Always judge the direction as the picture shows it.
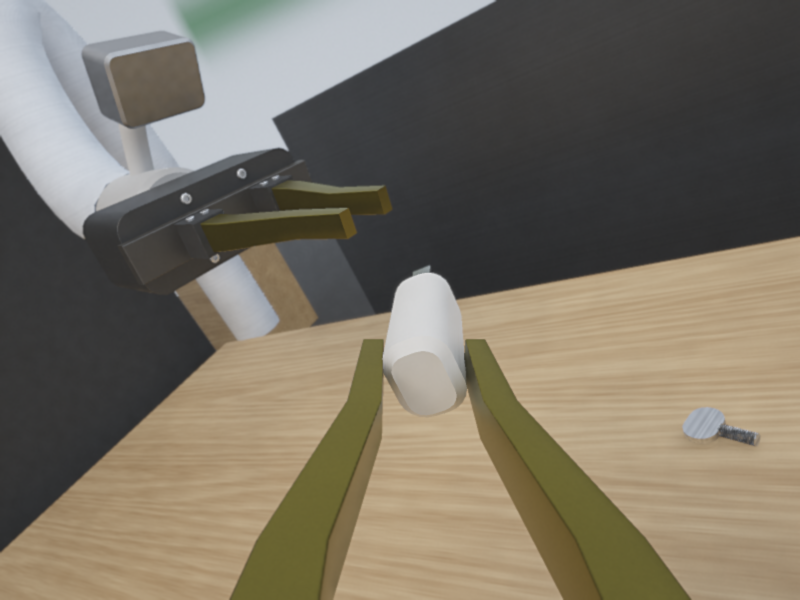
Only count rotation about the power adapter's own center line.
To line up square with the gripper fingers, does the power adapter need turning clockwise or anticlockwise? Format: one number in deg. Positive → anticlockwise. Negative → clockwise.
-25
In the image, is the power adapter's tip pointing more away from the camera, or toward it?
away
